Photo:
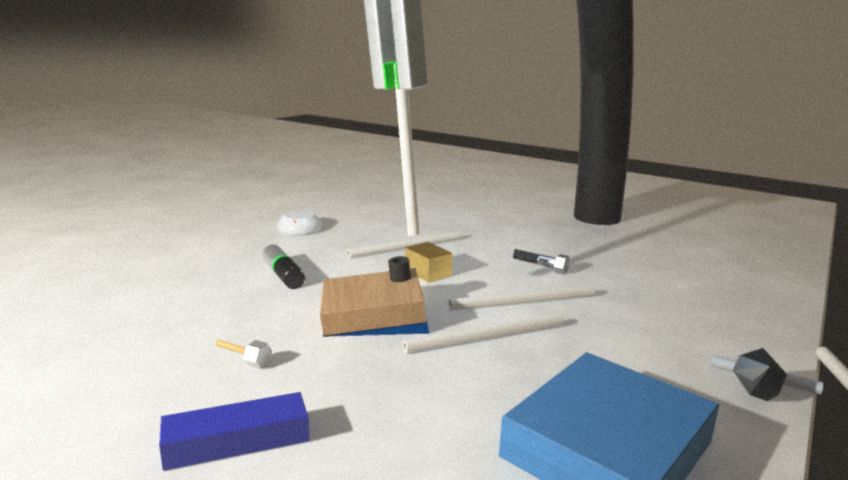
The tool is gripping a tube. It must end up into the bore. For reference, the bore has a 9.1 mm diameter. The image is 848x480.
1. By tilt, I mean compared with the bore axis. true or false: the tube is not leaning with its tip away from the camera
true
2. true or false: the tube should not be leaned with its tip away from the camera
false
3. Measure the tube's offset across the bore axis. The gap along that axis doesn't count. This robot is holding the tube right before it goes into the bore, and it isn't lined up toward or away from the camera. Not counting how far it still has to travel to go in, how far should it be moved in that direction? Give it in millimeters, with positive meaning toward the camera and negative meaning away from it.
-4 mm
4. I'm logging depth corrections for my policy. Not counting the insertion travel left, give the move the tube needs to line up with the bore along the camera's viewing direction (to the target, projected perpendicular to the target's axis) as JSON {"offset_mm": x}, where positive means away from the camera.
{"offset_mm": 4}
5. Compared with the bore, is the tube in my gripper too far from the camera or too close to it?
It's too close to the camera.
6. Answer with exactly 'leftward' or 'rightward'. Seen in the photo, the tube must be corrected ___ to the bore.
leftward
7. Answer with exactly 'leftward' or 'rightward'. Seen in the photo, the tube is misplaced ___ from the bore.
rightward
